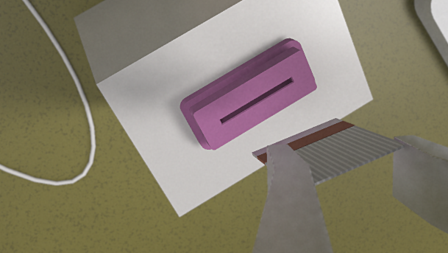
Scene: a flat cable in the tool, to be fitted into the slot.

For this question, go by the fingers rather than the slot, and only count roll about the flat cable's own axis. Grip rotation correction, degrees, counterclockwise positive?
-17°
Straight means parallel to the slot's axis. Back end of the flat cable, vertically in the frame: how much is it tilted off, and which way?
11°, up
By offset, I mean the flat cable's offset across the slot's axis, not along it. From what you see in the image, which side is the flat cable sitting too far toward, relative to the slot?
The right
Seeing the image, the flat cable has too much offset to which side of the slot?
The right
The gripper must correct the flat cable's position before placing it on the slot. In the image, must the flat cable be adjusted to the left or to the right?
To the left
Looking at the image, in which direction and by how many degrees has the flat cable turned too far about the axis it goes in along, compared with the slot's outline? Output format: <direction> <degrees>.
clockwise 10
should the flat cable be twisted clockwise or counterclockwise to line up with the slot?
counterclockwise
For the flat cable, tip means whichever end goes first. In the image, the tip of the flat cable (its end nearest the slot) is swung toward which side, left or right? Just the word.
right
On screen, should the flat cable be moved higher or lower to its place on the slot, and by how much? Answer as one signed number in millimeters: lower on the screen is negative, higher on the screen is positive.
+2.2 mm
